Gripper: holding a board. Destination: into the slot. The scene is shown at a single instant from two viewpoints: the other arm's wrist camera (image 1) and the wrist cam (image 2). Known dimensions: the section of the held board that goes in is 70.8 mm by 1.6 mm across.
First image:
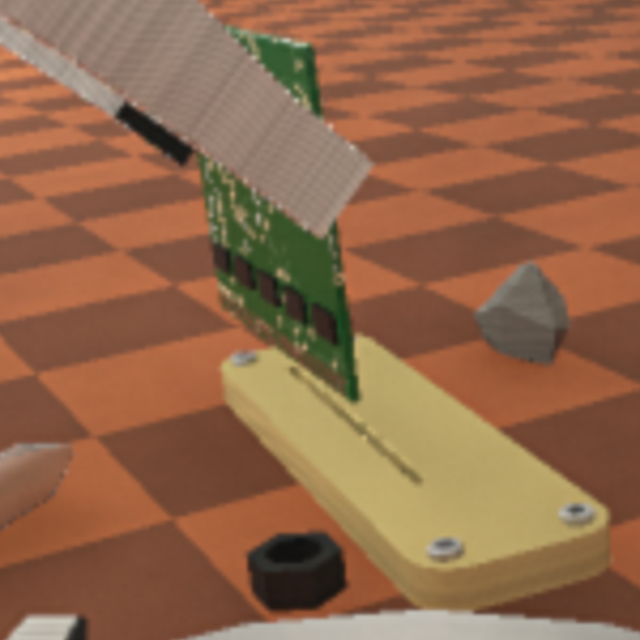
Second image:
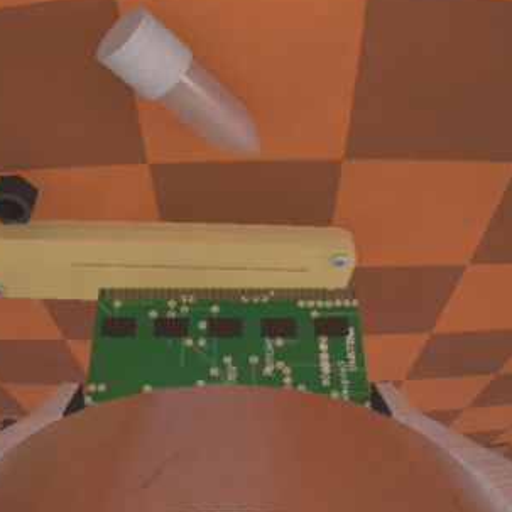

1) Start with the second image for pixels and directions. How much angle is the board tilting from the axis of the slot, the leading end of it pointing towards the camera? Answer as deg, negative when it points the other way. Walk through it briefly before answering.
If it were straight, the board would be seen about 58° from end-on
It's seen about 57° from end-on
Its tail end leans 58 - 57 = 1° towards the camera, so its leading end points away from the camera
=> -1
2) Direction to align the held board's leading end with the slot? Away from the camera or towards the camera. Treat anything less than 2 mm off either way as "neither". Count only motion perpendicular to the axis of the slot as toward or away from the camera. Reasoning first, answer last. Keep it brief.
The second image: leading end at (227, 289), slot at (187, 268)
The first image: leading end at (283, 350), slot at (349, 417)
Let g be the gap along the axis, d the offset away from the second image's camera, and s the offset to the right in the second image
s ≈ 11.4 mm
In the second image it looks 5.2 mm out along the axis: 0.83 g + 0.55 d - 0.02 s = 5.2
In the first image it looks -10.7 mm across the axis (right is positive): 0.95 d - 0.3 s = -10.7
Solving: g = 11.6 mm, d = -7.7 mm
=> Away
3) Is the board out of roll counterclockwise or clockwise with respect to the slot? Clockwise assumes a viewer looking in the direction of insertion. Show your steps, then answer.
Across its leading end, its midline runs from (104, 289) to (349, 289)
Matched to the slot, that would run from (103, 286) to (348, 292)
So it's rolled about 3° counterclockwise
=> Counterclockwise
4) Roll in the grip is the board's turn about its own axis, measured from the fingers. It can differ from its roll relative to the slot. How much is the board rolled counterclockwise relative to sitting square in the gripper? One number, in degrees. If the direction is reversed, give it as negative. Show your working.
Across its leading end, its midline runs from (104, 289) to (349, 289)
Square in the fingers, that would run from (104, 289) to (349, 289)
So it's rolled about 0°
=> 0
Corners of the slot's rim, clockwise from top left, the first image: (287, 368), (296, 366), (425, 478), (414, 480)
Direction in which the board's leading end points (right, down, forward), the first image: [0.11, 0.95, 0.29]
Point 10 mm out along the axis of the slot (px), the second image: (186, 297)
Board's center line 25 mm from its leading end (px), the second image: (227, 372)
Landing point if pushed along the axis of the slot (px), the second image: (227, 254)
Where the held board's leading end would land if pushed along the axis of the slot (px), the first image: (290, 408)
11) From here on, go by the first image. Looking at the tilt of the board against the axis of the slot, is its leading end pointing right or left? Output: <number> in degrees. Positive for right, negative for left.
+1
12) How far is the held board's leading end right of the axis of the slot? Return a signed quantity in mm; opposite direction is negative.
-10.5
